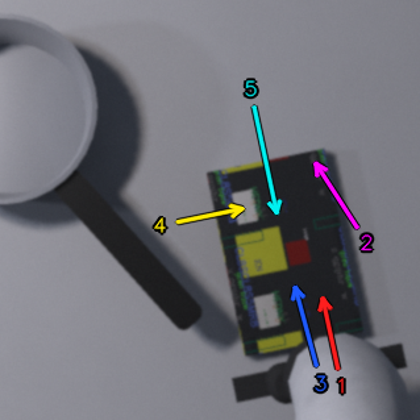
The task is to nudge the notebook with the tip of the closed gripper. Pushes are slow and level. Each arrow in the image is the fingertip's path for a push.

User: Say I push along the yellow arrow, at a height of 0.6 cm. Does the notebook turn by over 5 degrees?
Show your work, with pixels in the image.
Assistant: The push goes from [177, 222] to [242, 208].
In the image, it goes mostly right.
The center of mass is at [284, 252].
The push's line passes above the center of mass.
Pushing right, above the center of mass, turns it clockwise.
Answer: Yes
